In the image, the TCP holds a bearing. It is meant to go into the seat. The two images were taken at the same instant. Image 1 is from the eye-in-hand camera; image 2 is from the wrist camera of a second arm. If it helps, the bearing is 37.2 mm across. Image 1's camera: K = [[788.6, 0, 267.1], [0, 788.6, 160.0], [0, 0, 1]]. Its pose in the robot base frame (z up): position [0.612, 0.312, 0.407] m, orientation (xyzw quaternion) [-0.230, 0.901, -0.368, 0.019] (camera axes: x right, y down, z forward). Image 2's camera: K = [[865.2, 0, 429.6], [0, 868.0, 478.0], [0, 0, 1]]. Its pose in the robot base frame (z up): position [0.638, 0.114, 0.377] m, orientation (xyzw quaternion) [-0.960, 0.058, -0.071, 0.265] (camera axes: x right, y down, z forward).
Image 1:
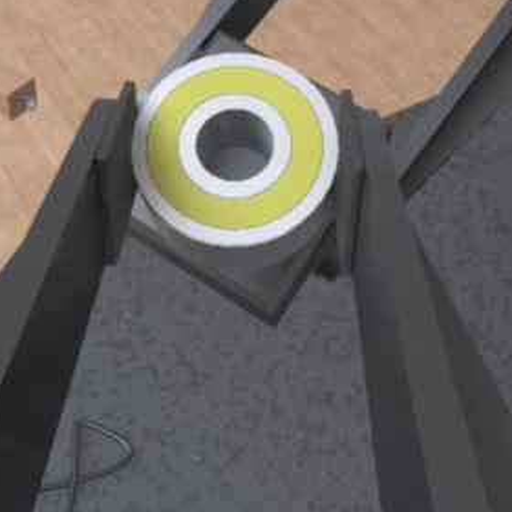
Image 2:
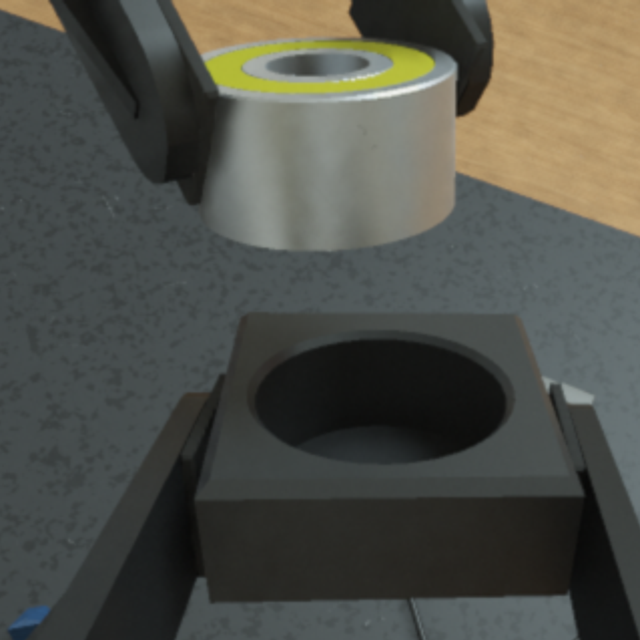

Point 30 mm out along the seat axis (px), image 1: [240, 98]
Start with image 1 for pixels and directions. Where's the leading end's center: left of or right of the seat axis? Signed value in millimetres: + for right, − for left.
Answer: -3.7
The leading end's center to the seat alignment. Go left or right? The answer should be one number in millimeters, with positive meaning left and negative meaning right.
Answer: -3.7
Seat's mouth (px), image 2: [381, 388]
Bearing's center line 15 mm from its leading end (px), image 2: [319, 91]
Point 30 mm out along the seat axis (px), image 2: [382, 188]
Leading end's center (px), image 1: [237, 180]
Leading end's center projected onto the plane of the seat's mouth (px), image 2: [332, 348]
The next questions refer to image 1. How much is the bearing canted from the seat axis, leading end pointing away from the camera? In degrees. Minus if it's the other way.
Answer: +1
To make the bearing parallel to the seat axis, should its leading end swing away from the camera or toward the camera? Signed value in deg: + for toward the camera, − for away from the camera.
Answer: +1
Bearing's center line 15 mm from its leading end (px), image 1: [235, 151]
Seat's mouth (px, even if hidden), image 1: [250, 154]
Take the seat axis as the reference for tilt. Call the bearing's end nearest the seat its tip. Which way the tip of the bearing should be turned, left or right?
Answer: It should be turned to the right.
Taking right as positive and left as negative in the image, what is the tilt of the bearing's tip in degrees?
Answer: -3°
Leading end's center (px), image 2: [328, 201]
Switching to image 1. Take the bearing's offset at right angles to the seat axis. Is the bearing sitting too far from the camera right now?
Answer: No
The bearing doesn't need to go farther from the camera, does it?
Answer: Yes, it does.
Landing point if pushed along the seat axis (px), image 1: [246, 216]
